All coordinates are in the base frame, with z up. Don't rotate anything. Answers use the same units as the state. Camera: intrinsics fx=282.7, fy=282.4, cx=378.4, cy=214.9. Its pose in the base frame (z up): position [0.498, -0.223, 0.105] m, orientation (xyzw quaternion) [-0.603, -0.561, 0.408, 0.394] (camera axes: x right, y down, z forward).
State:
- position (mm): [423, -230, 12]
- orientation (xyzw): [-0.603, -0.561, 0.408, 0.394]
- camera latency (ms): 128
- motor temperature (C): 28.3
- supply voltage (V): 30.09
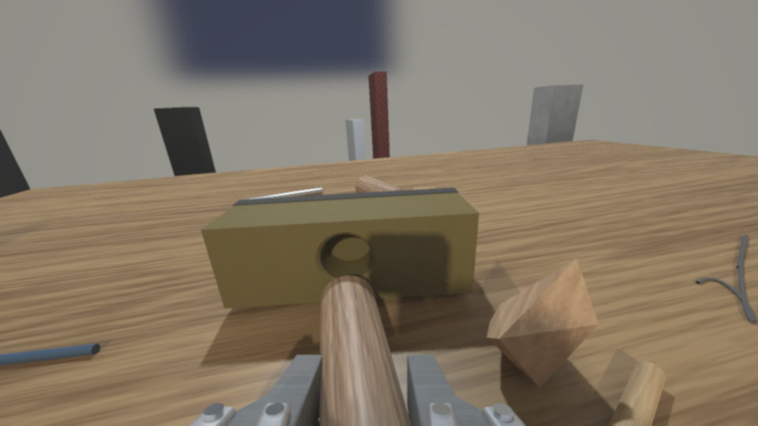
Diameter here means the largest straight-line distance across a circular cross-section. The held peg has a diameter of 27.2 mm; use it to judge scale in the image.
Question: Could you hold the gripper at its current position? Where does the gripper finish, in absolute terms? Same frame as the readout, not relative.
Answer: [423, -230, 12]
